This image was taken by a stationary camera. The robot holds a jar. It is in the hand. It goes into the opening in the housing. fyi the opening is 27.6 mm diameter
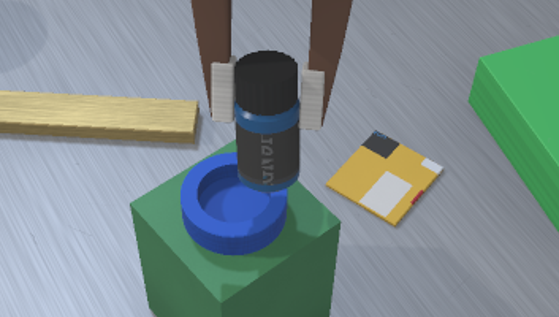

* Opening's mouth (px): (233, 192)
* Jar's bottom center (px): (268, 176)
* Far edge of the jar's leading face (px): (268, 161)
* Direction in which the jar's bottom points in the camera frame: [0.03, 0.75, 0.66]
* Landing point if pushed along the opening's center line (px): (268, 201)

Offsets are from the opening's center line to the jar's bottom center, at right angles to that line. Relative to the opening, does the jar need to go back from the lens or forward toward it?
Back from the lens, 4.2 mm.

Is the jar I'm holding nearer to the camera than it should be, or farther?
It's nearer than it should be.

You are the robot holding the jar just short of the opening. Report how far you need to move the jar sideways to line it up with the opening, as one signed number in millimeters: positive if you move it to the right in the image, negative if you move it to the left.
-12.9 mm

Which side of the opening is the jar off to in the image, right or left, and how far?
Right, 12.9 mm

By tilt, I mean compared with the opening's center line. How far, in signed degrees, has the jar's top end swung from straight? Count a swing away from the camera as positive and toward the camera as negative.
+13°

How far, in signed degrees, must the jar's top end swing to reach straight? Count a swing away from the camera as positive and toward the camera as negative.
-13°
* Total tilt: 13 degrees
